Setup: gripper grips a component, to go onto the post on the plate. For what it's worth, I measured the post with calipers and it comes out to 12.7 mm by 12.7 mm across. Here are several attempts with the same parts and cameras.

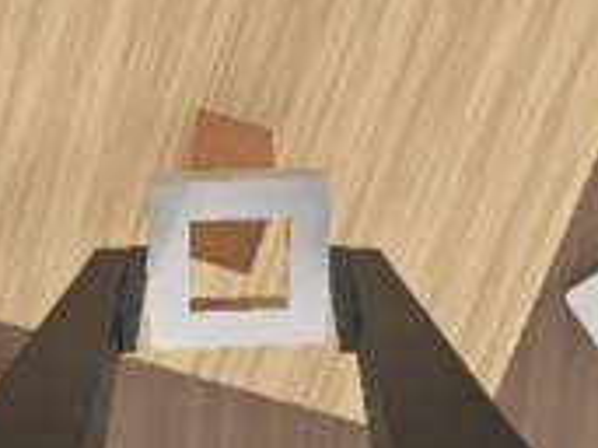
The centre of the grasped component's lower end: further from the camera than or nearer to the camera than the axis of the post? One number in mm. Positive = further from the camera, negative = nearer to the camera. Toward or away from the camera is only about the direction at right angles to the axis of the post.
1.8

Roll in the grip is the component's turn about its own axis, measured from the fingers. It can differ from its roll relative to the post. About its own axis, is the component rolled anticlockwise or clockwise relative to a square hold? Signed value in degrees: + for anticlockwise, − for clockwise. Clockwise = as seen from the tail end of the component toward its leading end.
0

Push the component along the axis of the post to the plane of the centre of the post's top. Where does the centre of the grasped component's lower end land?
[236, 241]

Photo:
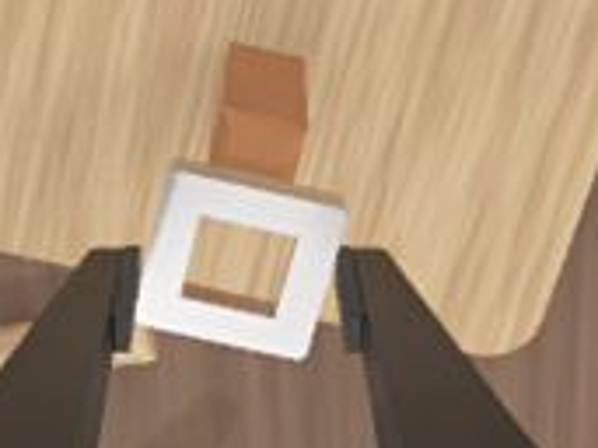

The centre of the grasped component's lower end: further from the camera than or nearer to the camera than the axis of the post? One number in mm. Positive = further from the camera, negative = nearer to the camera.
9.5

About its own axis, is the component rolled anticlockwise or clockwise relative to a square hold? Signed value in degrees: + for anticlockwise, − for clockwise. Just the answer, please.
-13

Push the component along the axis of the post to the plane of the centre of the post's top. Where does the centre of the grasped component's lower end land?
[241, 222]

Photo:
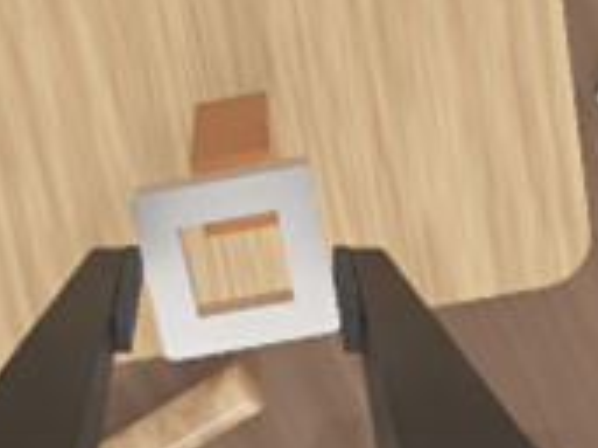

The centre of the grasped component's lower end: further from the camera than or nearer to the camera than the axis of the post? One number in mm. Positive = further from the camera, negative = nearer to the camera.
0.0

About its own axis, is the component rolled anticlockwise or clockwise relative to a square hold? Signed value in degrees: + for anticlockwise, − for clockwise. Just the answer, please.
11

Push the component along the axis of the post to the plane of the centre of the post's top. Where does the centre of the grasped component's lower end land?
[236, 198]

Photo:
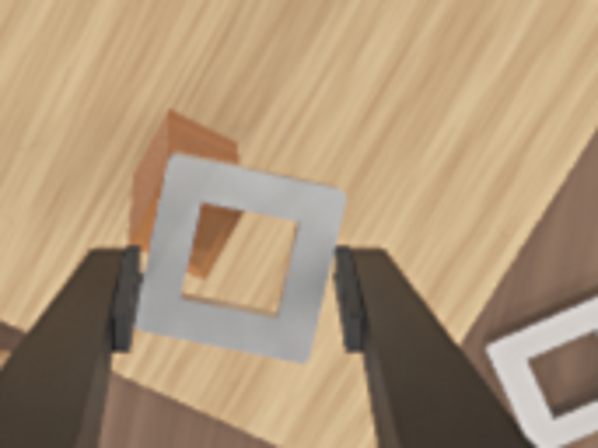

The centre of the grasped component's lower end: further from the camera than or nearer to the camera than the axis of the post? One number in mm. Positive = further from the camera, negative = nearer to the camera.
1.7

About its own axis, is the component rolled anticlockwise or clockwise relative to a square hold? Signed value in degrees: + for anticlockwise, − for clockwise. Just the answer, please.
-12

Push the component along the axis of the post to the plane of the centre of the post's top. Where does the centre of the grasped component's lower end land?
[236, 239]
